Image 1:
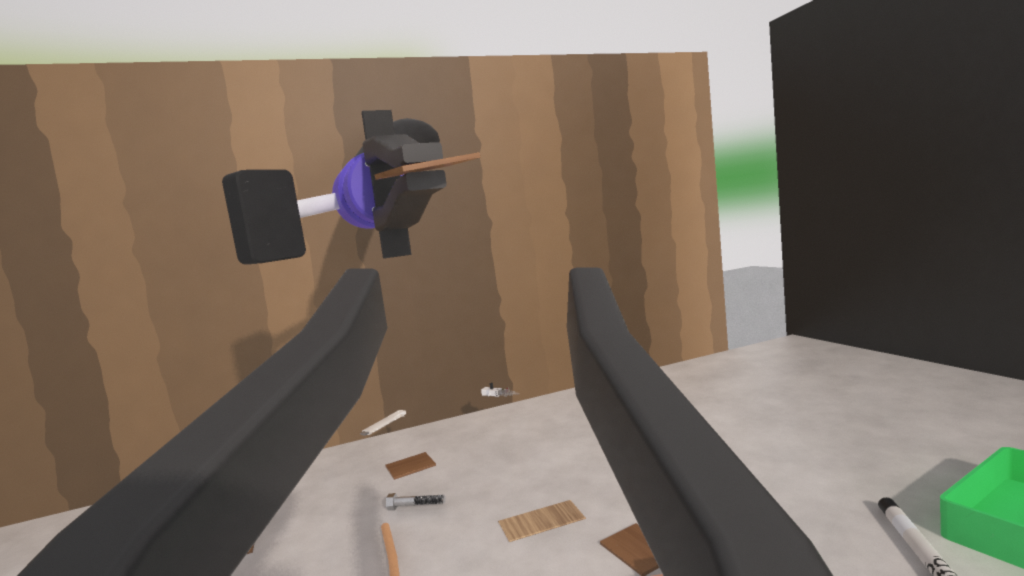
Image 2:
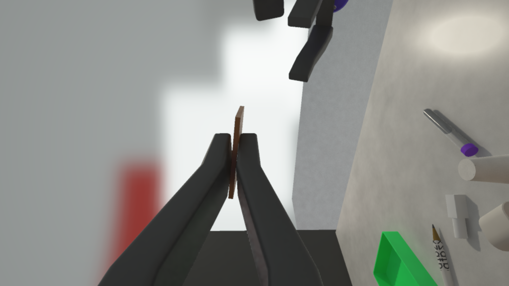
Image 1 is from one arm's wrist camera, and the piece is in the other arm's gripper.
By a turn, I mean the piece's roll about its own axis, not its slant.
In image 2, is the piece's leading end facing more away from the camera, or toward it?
Away

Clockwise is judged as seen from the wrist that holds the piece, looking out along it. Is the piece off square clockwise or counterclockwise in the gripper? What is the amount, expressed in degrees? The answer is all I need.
Clockwise, 7°
